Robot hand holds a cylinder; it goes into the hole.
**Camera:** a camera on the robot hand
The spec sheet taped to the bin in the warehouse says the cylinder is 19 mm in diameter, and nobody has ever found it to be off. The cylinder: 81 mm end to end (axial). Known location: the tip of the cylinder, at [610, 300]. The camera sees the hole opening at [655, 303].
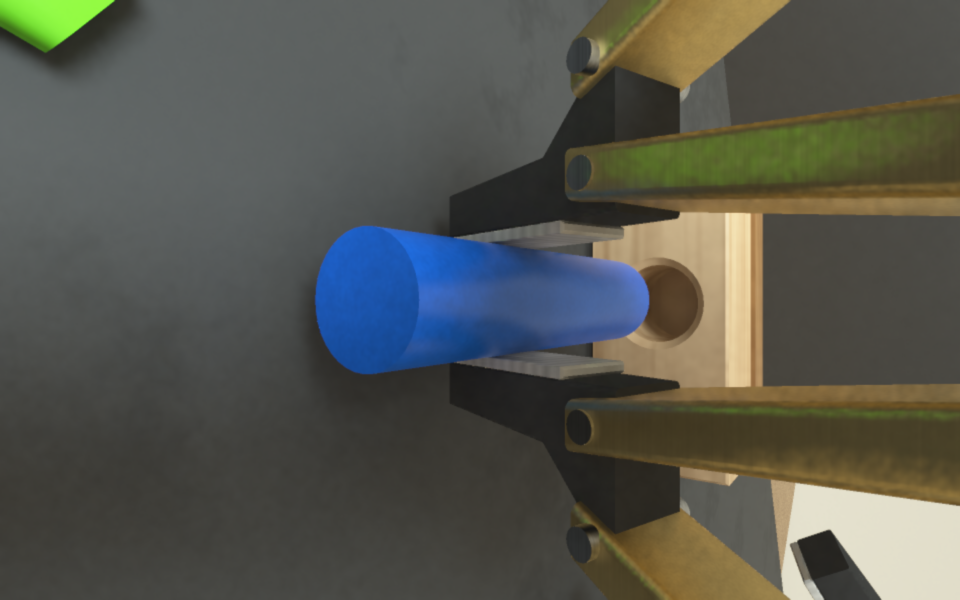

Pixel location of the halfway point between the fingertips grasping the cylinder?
[479, 300]
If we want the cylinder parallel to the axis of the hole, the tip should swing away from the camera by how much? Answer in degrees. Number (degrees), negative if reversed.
0
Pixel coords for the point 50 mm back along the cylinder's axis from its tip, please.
[496, 300]
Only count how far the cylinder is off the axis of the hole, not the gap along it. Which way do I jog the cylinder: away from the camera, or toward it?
toward
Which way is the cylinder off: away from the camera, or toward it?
away
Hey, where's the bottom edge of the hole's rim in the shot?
[656, 342]
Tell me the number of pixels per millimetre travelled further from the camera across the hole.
3.6
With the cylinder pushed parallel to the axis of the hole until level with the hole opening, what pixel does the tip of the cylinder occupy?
[647, 299]
